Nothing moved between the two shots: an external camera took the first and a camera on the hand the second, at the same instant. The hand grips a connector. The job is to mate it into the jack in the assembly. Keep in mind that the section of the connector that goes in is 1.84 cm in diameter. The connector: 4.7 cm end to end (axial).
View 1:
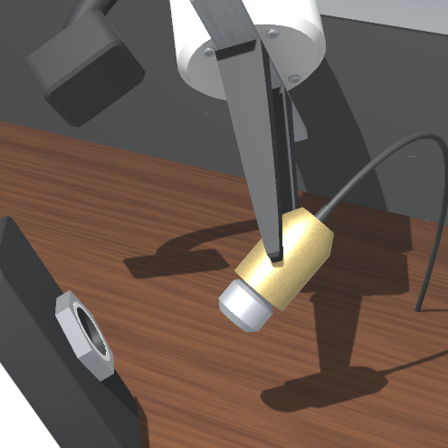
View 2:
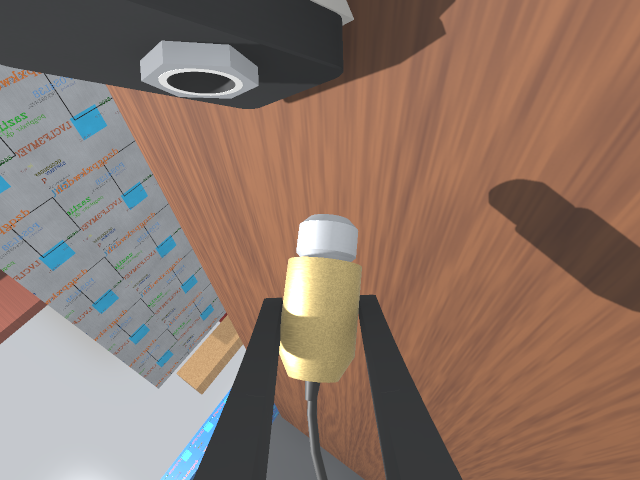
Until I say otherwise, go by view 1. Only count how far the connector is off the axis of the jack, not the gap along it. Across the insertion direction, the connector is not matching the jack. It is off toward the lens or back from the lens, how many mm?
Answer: Back from the lens, 29.1 mm.
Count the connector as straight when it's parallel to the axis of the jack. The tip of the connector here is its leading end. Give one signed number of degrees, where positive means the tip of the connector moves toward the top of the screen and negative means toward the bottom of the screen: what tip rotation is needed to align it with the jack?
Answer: 19
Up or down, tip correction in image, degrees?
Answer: Up 19°
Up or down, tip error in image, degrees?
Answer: Down 19°
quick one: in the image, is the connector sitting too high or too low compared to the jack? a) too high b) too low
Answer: b
